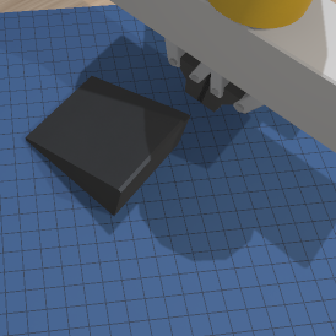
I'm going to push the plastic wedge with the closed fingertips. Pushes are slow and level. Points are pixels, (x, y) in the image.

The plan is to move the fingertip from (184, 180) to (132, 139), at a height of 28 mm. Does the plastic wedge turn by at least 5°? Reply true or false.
false
